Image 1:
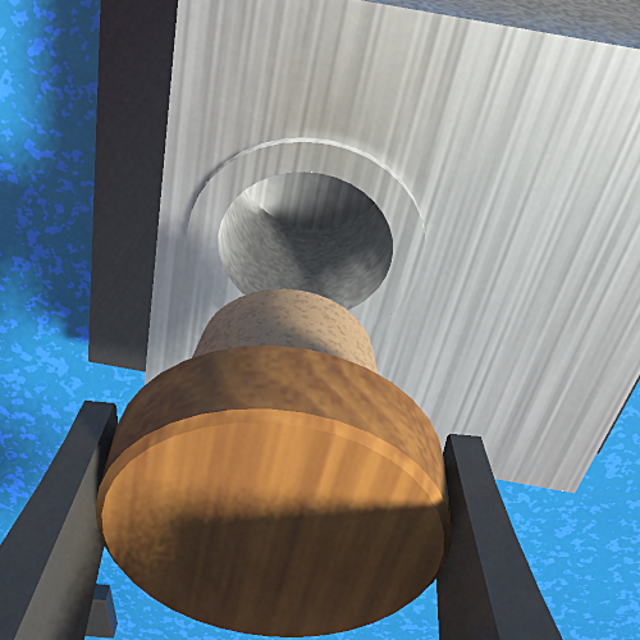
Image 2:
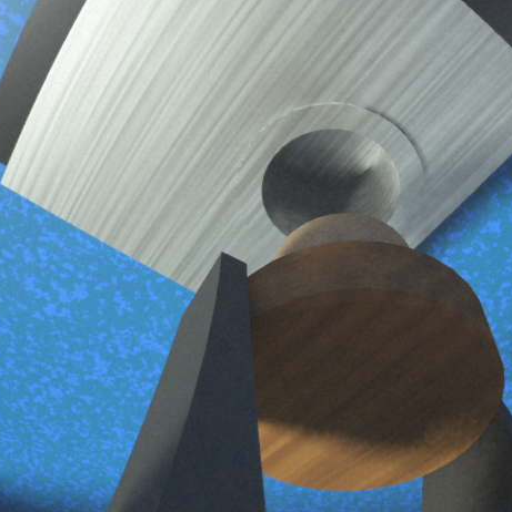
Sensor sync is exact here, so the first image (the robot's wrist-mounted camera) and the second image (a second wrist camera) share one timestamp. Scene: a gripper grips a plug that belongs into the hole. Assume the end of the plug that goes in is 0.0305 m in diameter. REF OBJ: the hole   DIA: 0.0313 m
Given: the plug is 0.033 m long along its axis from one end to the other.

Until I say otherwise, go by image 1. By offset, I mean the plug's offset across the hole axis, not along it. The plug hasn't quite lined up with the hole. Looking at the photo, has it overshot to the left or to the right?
It has overshot to the left.

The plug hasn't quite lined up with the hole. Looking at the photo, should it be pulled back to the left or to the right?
It should be pulled back to the right.

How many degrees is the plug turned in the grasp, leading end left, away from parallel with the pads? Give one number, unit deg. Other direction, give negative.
0

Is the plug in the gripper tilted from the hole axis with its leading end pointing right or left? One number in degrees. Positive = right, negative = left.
-2

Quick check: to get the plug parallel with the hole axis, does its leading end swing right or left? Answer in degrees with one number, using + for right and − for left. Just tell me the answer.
+2

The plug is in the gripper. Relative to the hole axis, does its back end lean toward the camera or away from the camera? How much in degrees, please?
Away, 1°
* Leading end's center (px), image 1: (285, 357)
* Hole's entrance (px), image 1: (304, 249)
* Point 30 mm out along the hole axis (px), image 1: (292, 360)
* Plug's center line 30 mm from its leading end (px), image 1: (271, 524)
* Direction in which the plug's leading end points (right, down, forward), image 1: [0.08, -0.58, 0.81]
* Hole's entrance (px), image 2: (331, 192)
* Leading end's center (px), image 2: (343, 275)
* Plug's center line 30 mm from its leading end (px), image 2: (354, 400)
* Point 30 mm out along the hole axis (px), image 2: (339, 274)
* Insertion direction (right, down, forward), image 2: [-0.01, -0.62, 0.78]
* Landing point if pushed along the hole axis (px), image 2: (334, 194)
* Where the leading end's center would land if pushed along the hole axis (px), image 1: (299, 248)

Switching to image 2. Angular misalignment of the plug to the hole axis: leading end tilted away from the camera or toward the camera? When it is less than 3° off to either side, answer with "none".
none

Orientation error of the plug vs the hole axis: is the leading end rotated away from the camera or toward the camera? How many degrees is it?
Away, 2°
